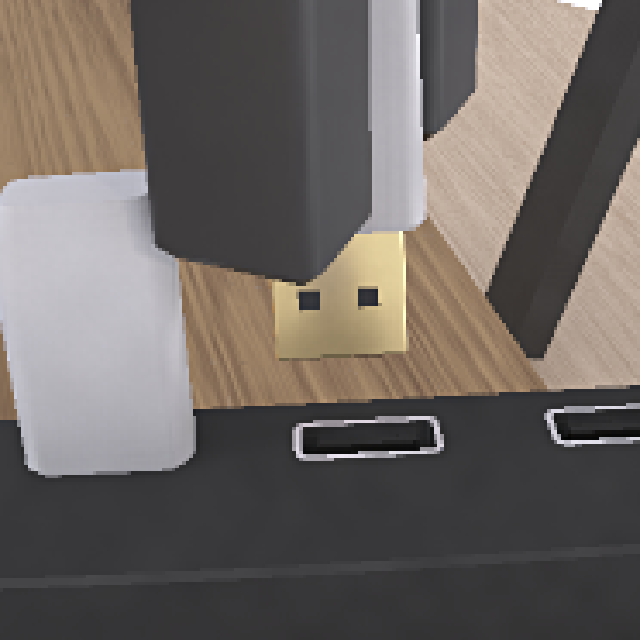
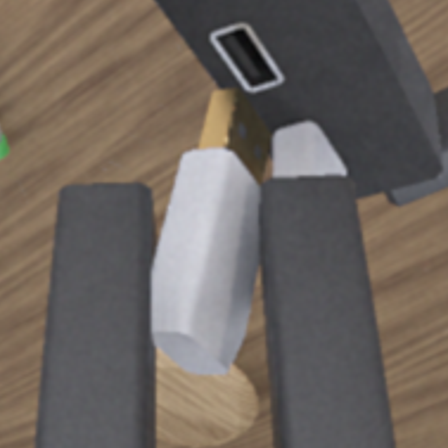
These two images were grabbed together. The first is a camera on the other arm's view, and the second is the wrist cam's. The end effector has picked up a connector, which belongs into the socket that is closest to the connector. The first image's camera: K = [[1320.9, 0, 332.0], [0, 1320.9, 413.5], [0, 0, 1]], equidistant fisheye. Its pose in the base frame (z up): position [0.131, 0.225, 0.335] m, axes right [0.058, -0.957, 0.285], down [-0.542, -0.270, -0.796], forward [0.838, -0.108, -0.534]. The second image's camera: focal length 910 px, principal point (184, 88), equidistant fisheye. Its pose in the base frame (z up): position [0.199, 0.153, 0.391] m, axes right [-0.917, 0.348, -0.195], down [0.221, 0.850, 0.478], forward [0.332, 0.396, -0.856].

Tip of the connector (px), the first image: (341, 349)
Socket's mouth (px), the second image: (247, 58)
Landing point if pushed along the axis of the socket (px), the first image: (344, 431)

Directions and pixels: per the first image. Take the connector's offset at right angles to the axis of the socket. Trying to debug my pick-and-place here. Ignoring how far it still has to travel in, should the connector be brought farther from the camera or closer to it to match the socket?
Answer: Closer

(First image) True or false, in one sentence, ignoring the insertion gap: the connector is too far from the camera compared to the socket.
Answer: True, it is too far from the camera.
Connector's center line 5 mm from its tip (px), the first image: (338, 298)
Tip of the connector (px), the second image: (243, 113)
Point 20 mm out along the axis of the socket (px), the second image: (241, 159)
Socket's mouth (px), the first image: (368, 438)

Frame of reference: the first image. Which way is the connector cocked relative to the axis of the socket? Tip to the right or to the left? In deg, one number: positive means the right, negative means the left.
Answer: 1.1

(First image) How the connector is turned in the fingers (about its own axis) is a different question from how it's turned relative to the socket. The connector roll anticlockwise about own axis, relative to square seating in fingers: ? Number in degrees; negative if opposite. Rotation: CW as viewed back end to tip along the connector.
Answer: 26.6
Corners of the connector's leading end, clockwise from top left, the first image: (276, 345), (404, 338), (407, 354), (276, 362)
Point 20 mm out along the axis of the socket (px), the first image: (363, 246)
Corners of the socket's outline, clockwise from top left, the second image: (213, 36), (244, 25), (280, 79), (250, 89)
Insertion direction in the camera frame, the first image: [0.03, 0.85, 0.53]

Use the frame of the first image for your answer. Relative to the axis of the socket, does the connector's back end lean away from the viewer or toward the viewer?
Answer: Away

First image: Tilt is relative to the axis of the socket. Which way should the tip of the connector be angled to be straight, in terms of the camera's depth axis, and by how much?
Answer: Away from the camera, 8.9°
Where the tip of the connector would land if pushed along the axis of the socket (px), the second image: (245, 70)

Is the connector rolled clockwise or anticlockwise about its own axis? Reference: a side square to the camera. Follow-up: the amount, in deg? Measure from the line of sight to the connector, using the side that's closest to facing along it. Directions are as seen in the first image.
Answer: Anticlockwise, 0.6°

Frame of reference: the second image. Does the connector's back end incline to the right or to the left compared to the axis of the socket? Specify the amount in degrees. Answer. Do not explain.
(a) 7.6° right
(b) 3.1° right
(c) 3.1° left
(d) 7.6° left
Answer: d

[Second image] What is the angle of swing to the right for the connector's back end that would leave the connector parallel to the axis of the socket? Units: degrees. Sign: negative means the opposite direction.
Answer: 7.6
